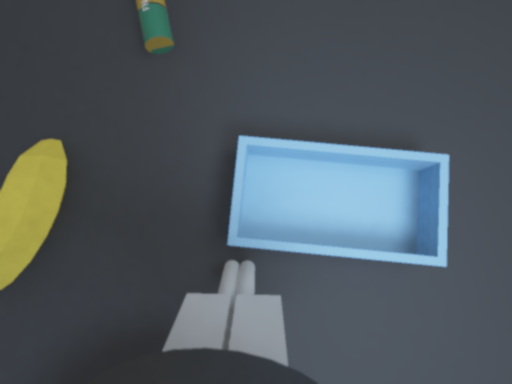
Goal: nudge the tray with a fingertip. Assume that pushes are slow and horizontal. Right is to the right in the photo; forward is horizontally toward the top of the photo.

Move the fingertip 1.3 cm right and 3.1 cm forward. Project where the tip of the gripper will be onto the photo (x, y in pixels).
[264, 216]

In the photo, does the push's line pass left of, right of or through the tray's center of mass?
Left of it

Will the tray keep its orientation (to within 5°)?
No.

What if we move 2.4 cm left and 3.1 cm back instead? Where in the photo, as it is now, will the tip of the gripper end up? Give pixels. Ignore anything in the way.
[192, 338]
